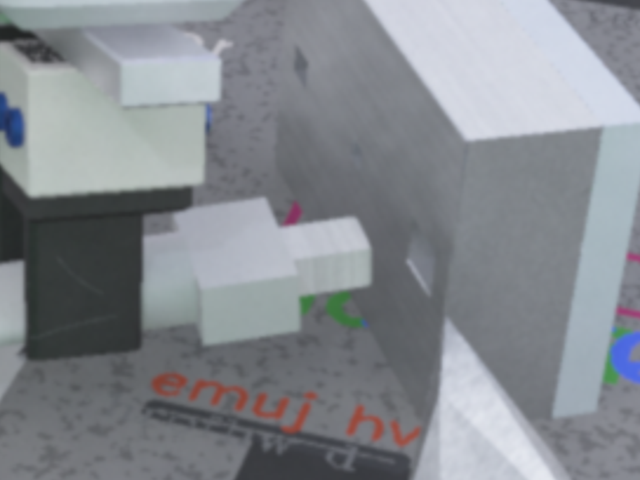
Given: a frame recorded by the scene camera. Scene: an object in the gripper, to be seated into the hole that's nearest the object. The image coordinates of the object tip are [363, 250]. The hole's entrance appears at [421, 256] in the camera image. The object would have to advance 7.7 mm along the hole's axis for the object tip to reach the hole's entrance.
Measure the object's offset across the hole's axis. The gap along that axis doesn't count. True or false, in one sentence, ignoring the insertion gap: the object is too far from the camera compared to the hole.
True, it is too far from the camera.
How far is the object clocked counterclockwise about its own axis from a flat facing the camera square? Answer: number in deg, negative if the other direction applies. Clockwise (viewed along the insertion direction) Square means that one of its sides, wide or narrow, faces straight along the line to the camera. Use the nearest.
-34
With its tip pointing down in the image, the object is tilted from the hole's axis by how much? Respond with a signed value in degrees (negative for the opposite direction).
-2
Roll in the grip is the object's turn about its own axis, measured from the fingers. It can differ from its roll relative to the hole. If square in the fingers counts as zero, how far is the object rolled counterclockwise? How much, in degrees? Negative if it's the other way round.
-12
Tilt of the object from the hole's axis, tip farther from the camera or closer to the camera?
closer
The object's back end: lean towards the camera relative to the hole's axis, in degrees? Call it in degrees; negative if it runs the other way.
-6
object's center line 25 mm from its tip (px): [201, 274]
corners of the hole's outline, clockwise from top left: [412, 218], [435, 253], [429, 295], [407, 259]
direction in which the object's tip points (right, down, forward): [0.98, -0.16, 0.14]
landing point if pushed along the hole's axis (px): [411, 245]
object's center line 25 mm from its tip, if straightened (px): [203, 269]
